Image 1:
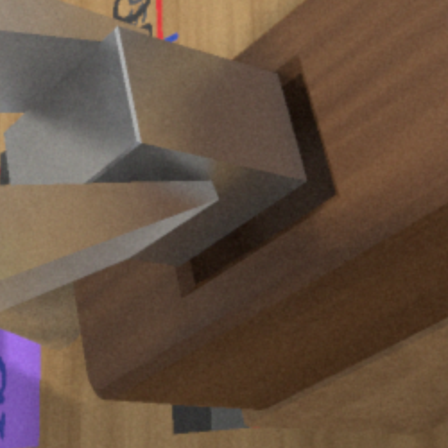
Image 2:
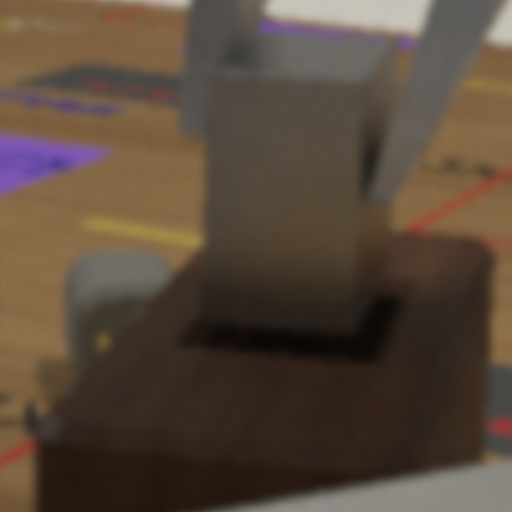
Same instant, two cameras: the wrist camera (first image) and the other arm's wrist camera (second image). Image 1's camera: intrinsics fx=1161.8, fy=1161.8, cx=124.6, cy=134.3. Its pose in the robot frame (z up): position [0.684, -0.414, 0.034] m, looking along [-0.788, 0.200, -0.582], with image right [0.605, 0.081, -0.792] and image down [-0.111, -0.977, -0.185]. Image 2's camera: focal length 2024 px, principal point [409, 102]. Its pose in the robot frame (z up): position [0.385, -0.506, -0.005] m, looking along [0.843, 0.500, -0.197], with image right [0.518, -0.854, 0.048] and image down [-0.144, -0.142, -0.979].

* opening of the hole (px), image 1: [238, 179]
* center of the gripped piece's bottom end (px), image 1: [228, 173]
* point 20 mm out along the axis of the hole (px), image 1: [123, 154]
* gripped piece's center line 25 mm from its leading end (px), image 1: [80, 140]
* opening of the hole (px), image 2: [304, 311]
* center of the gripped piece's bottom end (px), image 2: [299, 295]
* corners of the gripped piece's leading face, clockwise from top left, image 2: [253, 258], [389, 270], [352, 337], [199, 323]
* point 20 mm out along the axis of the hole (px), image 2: [311, 136]
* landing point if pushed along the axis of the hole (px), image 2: [299, 310]
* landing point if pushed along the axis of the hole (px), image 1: [237, 175]
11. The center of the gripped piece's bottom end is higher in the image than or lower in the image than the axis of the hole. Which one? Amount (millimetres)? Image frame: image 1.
higher, 0.6 mm
